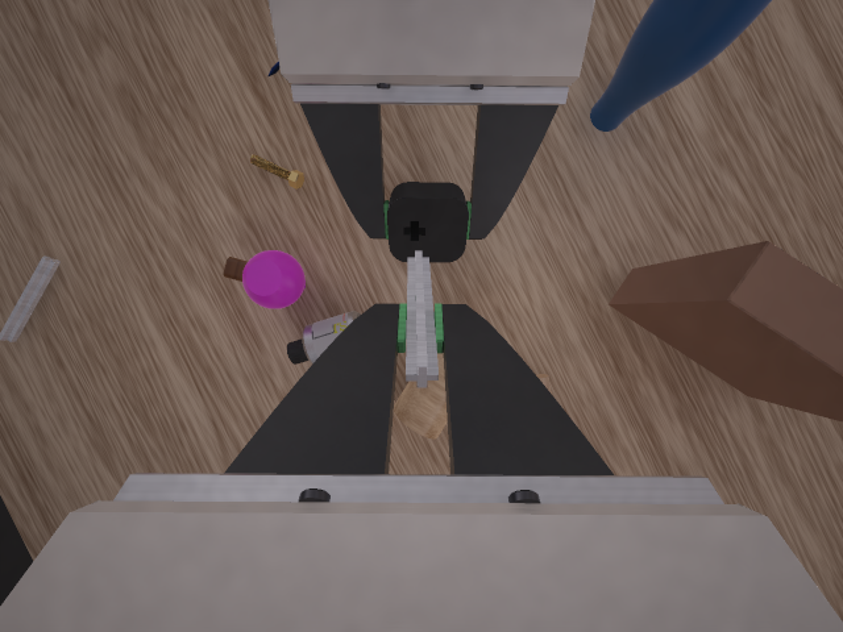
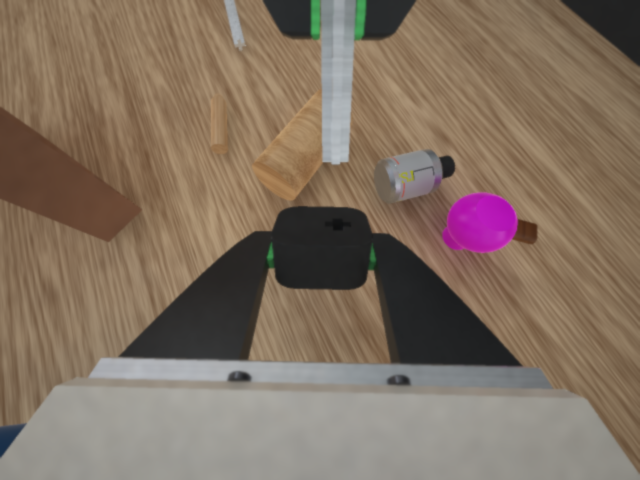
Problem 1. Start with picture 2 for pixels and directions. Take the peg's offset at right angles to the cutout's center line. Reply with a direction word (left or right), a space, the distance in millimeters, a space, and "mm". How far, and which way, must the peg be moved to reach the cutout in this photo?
right 2.0 mm
